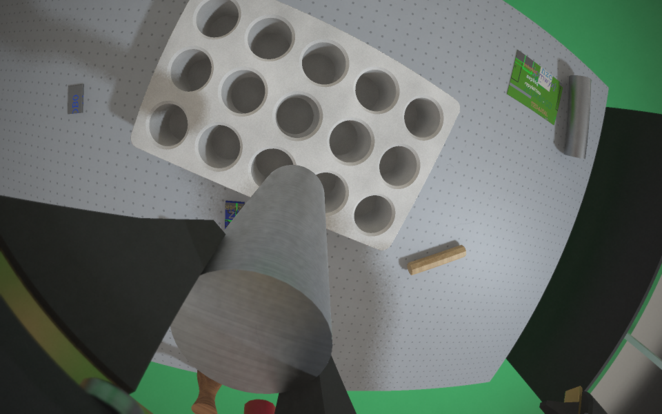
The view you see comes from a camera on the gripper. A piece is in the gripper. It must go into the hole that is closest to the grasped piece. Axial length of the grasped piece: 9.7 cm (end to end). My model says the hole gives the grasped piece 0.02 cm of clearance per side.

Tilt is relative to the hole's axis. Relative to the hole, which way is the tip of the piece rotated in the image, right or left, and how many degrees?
Right, 7.0 degrees

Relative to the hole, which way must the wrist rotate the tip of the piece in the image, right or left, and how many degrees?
Left, 7.0 degrees

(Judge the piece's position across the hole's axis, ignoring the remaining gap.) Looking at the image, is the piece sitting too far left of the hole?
No

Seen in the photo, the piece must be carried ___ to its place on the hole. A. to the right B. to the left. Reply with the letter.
B
